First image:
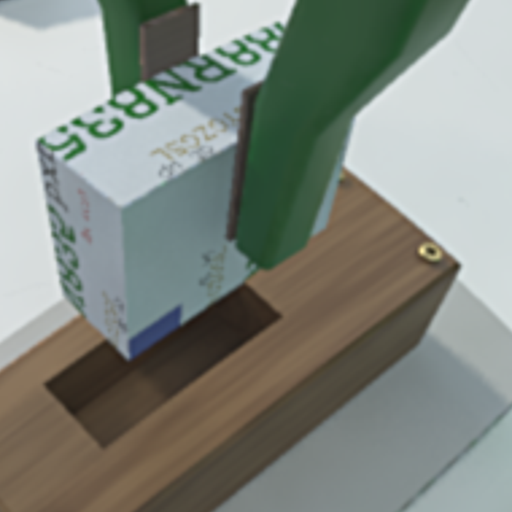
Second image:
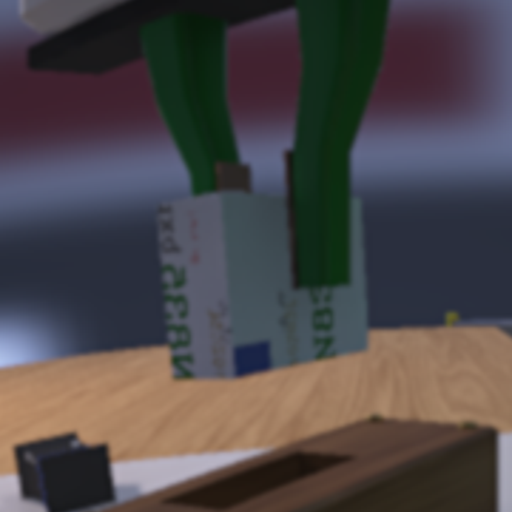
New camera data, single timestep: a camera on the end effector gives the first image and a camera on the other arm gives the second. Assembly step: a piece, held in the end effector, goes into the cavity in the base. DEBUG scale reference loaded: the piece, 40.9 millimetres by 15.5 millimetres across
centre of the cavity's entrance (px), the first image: [166, 347]
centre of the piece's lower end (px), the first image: [199, 257]
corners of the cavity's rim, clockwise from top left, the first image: [42, 384], [220, 260], [283, 316], [103, 450]
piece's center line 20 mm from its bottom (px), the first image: [206, 166]
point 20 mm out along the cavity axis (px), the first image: [168, 279]
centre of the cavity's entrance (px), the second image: [264, 477]
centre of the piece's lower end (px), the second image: [276, 362]
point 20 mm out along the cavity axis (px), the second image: [255, 375]
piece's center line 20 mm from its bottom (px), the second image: [269, 260]
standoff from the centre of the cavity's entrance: 21.7 mm
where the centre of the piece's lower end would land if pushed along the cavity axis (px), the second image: [285, 470]
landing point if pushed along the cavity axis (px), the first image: [192, 333]

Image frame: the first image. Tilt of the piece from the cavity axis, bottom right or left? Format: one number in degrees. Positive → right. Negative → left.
0.0

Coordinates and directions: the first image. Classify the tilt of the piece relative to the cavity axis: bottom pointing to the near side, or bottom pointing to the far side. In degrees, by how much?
0.0°

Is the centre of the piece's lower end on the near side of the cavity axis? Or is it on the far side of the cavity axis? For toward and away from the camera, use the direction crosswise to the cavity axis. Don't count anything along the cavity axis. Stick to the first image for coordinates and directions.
far side

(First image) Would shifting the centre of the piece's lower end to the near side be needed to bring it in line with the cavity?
yes
